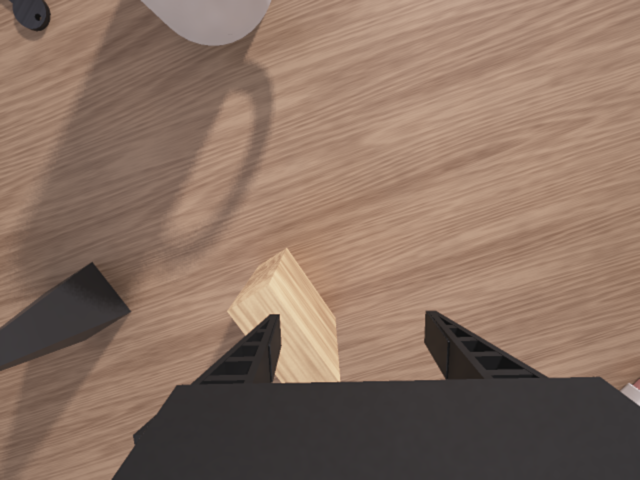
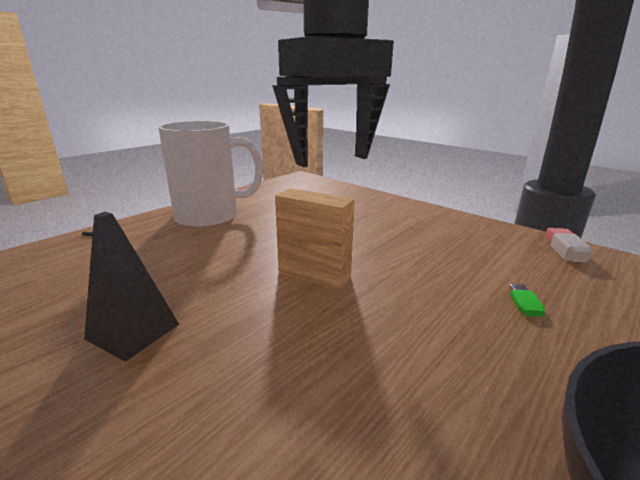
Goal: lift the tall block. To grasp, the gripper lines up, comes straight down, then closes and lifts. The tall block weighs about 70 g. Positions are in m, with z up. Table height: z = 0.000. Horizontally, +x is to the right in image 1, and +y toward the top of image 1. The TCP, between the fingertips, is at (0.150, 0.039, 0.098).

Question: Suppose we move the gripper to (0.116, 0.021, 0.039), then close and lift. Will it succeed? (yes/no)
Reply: yes

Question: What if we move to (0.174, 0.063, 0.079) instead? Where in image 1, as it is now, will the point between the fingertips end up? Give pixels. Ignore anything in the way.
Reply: (403, 258)

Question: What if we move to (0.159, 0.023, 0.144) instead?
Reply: (397, 459)

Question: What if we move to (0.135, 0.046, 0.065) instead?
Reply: (317, 285)

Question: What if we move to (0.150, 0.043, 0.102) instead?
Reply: (353, 323)

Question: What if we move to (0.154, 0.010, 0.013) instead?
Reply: (346, 308)

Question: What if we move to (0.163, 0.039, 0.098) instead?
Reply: (383, 328)

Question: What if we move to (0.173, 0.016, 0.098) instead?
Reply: (405, 378)

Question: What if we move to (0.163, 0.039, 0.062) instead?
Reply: (371, 295)
